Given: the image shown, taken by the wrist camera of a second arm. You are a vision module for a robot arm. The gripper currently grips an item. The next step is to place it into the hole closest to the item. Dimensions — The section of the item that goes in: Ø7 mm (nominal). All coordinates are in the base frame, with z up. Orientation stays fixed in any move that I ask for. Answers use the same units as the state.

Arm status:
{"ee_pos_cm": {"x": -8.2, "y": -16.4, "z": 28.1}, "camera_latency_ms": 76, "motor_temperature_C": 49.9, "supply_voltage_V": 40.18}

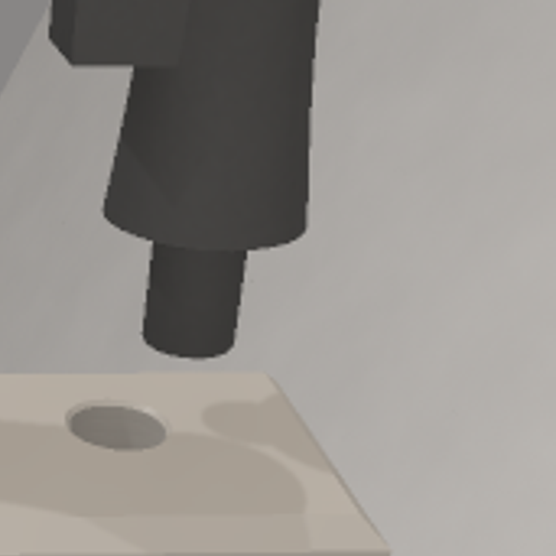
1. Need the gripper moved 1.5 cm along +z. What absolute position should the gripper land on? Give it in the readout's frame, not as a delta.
{"x": -8.2, "y": -16.4, "z": 29.6}
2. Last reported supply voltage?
40.18 V
